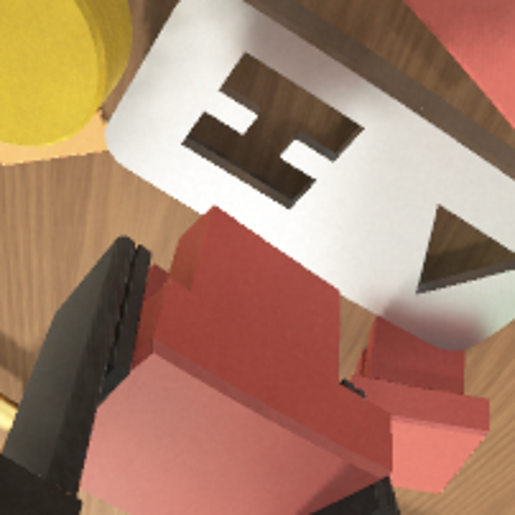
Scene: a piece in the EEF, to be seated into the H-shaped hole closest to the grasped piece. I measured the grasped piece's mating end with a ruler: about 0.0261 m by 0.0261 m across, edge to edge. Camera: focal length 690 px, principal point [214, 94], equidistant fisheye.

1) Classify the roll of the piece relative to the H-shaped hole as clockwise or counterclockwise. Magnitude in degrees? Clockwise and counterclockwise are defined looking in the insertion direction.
6.9° clockwise

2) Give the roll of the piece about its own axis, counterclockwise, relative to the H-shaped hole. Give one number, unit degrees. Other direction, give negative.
-6.9

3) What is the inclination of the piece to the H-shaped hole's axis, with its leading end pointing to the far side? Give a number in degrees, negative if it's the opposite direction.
6.7

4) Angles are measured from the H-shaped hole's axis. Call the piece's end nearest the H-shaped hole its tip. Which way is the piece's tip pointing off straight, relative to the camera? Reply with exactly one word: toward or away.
away

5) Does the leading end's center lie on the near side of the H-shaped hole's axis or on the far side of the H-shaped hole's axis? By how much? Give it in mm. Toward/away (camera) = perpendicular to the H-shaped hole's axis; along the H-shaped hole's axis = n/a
6.1 mm to the far side

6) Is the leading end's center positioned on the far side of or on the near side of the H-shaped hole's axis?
far side
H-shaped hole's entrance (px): [269, 136]
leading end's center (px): [229, 292]
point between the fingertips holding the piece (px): [214, 360]
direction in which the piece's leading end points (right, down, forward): [0.16, -0.45, 0.88]
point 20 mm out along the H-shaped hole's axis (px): [247, 200]
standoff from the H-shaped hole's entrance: 36.6 mm
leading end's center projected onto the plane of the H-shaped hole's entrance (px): [272, 162]
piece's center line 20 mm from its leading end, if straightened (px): [197, 388]
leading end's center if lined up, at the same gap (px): [224, 265]
